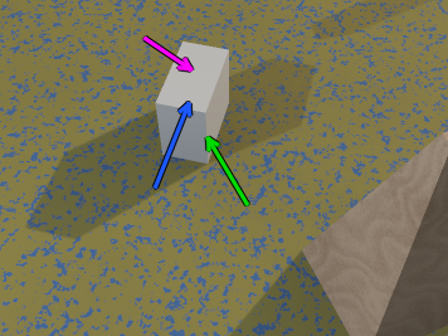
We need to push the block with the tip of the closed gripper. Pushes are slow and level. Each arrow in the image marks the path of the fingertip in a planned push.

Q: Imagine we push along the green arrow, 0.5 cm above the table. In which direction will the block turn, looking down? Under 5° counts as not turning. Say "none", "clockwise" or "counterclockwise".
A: clockwise
